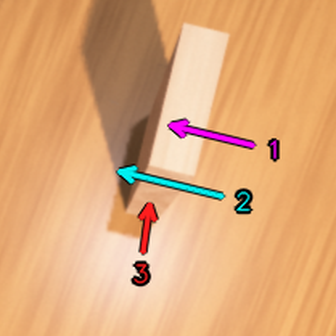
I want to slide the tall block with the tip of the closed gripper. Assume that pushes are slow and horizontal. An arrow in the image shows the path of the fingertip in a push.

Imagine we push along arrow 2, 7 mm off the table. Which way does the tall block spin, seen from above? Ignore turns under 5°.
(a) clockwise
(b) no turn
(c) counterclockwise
a
